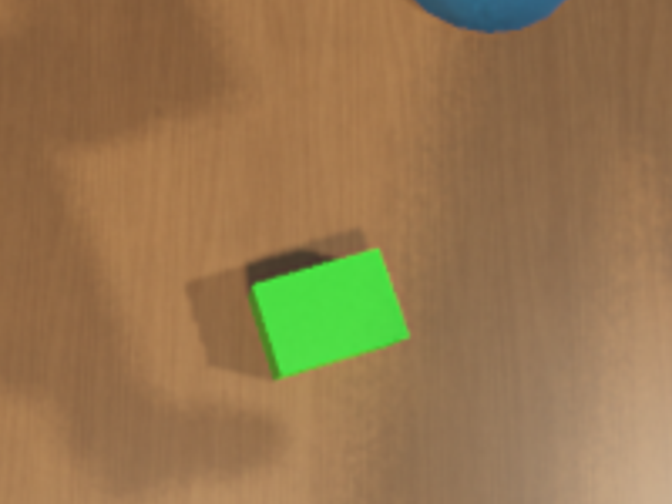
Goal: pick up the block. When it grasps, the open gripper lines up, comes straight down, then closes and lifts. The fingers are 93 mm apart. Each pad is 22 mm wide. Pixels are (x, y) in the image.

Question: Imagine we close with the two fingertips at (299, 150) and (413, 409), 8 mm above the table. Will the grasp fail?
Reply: No.
